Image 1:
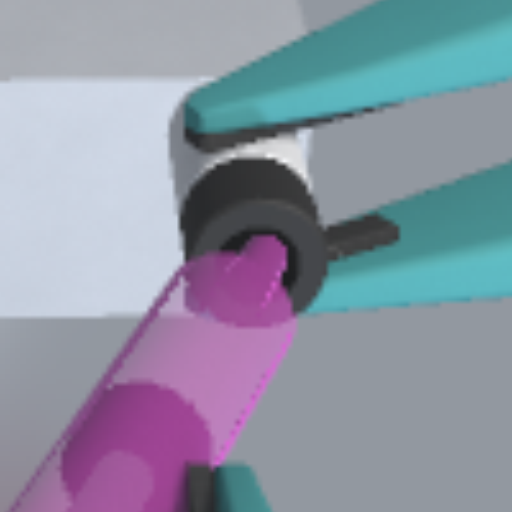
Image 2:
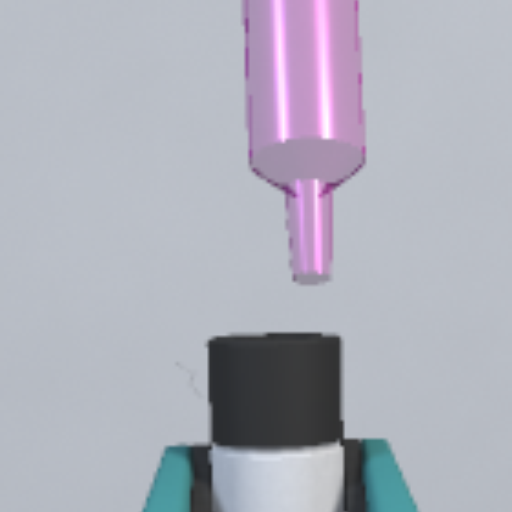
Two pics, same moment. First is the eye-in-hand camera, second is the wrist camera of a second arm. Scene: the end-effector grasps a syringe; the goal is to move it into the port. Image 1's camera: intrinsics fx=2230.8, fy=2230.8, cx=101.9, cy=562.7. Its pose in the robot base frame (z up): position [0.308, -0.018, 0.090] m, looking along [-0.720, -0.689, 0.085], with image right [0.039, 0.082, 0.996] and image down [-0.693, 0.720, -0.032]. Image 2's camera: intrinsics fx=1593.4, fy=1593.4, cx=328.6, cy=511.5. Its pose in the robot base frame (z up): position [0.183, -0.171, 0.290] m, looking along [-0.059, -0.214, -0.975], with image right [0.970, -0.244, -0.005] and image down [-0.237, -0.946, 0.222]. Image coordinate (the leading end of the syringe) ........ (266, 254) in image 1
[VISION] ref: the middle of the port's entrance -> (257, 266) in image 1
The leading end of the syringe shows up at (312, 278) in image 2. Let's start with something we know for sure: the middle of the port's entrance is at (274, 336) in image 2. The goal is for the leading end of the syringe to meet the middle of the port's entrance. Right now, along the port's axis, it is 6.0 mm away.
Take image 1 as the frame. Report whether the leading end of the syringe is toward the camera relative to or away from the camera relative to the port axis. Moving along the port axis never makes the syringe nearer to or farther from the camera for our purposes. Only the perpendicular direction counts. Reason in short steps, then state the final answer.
Image 1: tip at (266, 254), port at (257, 266)
Image 2: tip at (312, 278), port at (274, 336)
Let g be the gap along the axis, d the offset away from image 1's camera, and s the offset to the right in image 1
s ≈ 1.0 mm
In image 1 it looks -0.9 mm out along the axis: 0.44 g + 0.9 d = -0.9
In image 2 it looks 5.9 mm out along the axis: 1.0 g - 0.01 d - 0.05 s = 5.9
Solving: g = 5.9 mm, d = -3.9 mm
Answer: toward
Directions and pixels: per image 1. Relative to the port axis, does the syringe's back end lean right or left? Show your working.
Tip at (266, 254)
30 mm back along its center line: (170, 406)
If it were straight, that would be at (299, 410)
The difference has a component of 126.4 px left
At about 12.03 px/mm, that's 126.4 / 12.03 = 10.5 mm
Its back end leans asin(10.5 / 30) = 20° that way, so its tip points right
Answer: left
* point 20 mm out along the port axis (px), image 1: (277, 363)
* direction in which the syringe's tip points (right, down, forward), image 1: [0.33, -0.53, 0.78]
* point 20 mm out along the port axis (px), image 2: (269, 140)
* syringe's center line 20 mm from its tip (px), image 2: (304, 98)
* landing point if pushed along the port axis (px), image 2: (313, 336)
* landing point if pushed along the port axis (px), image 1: (260, 228)
